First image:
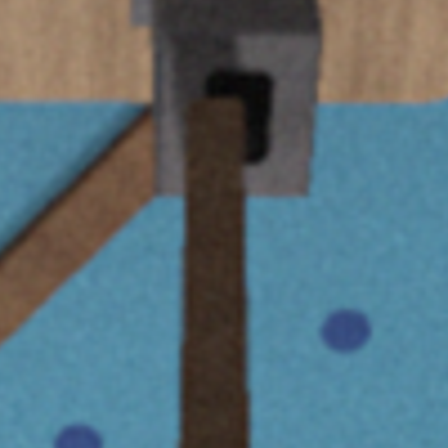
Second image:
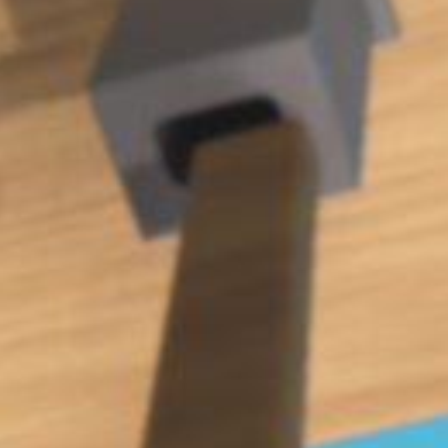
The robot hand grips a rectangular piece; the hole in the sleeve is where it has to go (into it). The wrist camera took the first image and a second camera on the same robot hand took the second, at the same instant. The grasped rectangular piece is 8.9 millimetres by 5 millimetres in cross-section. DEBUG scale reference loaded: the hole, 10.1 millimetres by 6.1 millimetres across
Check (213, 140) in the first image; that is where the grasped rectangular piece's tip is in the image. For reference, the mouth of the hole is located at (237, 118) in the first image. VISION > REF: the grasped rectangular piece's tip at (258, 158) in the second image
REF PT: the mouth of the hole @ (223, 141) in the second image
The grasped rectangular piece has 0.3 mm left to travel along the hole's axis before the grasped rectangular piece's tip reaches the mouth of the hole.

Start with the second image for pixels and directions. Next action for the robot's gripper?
Swing the rectangular piece's back end 2.2° left, pivoting on its tip. Shift the rectangular piece 2.9 mm left and 0.7 mm toward the camera. Then slide it straight in.
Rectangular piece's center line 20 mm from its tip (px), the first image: (213, 289)
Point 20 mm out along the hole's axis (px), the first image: (250, 262)
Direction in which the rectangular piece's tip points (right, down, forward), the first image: [0.05, -0.58, 0.81]
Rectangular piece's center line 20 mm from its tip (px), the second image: (240, 304)
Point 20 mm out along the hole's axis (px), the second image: (190, 275)
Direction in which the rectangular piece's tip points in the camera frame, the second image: [-0.04, -0.39, 0.92]
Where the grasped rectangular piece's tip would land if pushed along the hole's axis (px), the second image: (258, 156)
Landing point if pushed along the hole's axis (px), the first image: (213, 138)
